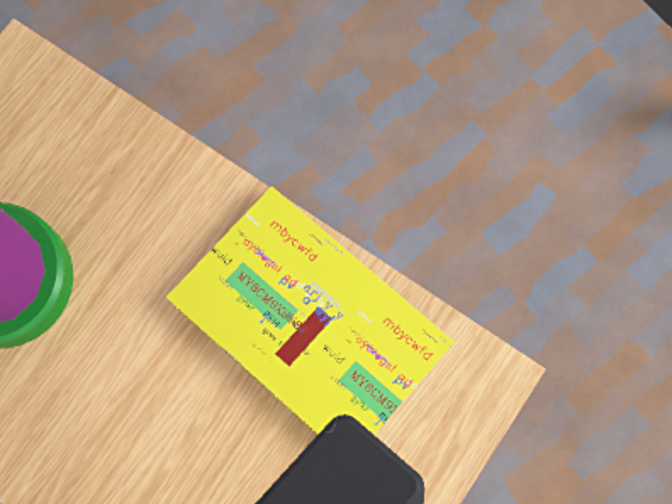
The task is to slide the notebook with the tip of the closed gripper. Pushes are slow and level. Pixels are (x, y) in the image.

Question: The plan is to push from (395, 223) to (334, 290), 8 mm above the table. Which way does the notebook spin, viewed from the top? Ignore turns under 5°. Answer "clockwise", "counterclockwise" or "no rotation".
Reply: no rotation
